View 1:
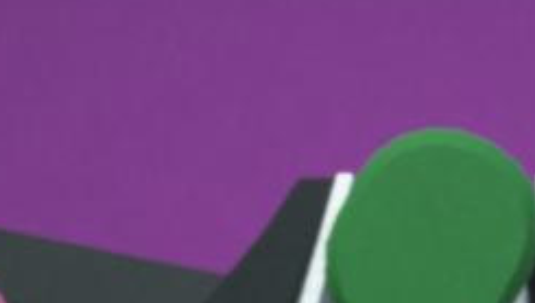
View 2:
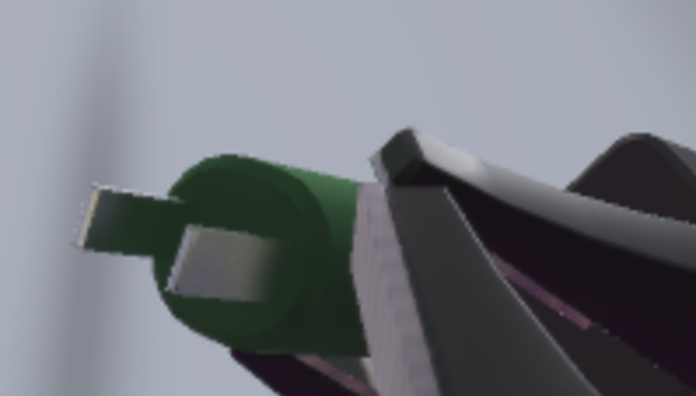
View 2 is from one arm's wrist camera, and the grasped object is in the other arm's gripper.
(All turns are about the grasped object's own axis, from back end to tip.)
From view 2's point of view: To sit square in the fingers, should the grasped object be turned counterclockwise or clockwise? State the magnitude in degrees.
29 degrees clockwise
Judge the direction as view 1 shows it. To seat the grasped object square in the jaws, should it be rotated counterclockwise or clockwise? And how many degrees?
29 degrees counterclockwise
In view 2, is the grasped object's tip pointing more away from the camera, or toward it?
toward
